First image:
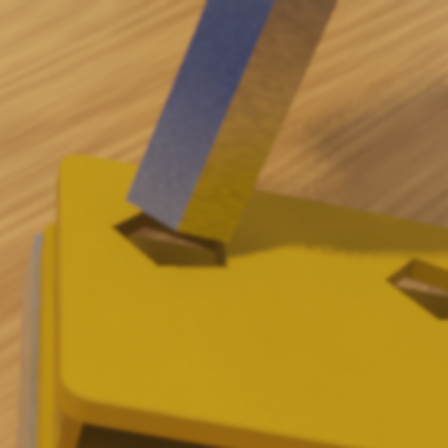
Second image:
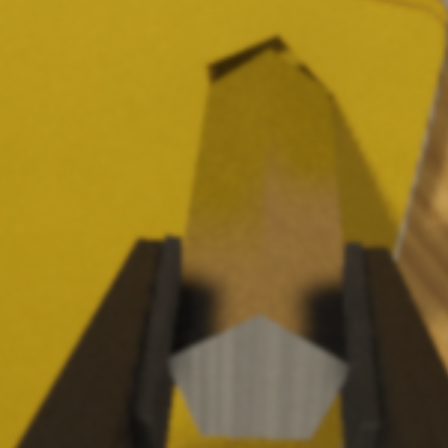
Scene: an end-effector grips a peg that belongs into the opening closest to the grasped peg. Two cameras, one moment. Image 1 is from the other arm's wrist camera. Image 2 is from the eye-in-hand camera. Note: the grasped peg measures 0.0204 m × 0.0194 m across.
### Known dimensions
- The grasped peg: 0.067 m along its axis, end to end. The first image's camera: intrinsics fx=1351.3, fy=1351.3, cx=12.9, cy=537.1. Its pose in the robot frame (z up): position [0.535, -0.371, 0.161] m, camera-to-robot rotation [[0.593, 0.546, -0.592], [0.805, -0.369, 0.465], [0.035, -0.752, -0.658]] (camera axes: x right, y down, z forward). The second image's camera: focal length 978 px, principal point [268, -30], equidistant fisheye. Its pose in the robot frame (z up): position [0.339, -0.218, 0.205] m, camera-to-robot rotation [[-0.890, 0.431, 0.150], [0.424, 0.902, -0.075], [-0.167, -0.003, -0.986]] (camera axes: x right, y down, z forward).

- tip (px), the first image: [177, 217]
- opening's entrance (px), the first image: [174, 239]
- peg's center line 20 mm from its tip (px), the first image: [223, 112]
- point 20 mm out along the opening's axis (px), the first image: [205, 138]
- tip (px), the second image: [268, 106]
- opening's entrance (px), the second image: [265, 99]
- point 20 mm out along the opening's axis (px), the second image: [239, 136]
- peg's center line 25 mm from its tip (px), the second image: [265, 185]
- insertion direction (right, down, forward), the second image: [0.20, -0.15, 0.97]
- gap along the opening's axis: 4 mm
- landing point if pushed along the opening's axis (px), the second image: [272, 99]
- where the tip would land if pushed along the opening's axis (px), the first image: [172, 235]
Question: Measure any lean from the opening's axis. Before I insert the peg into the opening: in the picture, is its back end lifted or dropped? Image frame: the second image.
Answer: Dropped
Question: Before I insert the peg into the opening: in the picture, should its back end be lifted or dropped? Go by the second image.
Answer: Lifted
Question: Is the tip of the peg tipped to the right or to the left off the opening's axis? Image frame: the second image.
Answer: left
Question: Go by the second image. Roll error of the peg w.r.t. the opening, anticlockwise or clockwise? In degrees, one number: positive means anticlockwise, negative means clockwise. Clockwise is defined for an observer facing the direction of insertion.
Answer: 7.6
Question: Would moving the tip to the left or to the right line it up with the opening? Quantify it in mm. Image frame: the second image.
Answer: 1 mm left
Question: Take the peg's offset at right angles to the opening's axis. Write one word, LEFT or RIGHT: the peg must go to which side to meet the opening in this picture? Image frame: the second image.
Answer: LEFT
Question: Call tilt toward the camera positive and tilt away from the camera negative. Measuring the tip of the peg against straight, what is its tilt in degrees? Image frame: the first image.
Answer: +13.8°
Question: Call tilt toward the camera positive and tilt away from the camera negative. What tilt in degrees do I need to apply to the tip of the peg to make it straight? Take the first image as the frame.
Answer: -13.8°
